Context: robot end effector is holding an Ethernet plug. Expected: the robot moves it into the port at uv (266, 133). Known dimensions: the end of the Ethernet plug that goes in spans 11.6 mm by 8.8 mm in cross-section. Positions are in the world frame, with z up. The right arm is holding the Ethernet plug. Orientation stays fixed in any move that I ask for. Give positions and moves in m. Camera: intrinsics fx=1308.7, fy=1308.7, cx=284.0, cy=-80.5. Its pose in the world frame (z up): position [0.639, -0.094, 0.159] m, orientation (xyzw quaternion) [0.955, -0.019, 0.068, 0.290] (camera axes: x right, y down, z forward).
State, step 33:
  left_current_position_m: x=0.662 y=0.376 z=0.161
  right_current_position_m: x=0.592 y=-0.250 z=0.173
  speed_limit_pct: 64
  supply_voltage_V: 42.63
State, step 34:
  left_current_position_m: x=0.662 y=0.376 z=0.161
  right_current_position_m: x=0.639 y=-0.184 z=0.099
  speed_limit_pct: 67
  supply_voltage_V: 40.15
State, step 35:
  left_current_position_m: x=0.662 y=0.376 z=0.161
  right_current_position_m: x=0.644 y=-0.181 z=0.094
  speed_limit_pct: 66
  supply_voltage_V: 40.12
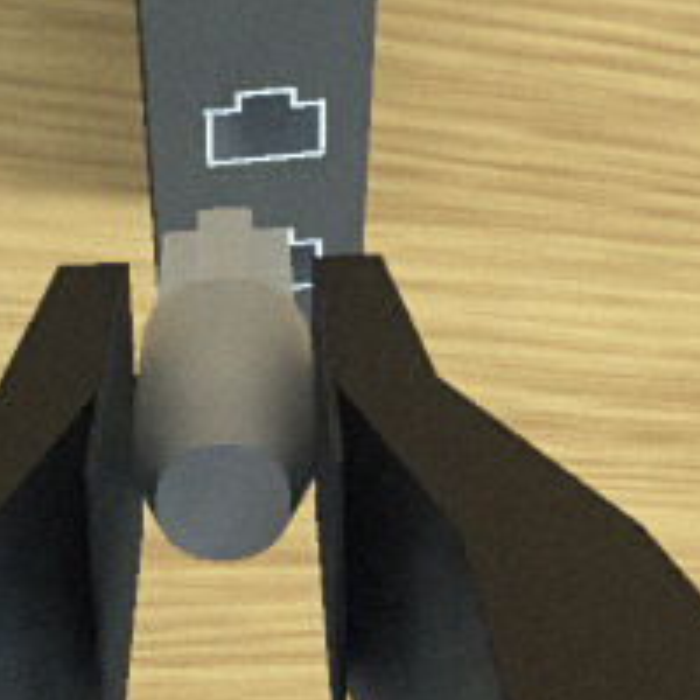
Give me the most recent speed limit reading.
66%
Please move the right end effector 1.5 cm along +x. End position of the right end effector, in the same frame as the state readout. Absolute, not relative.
x=0.659 y=-0.181 z=0.094
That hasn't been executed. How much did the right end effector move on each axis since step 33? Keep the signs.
x=0.052 y=0.069 z=-0.079
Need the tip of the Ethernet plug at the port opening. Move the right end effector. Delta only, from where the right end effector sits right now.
x=0.006 y=-0.004 z=-0.021
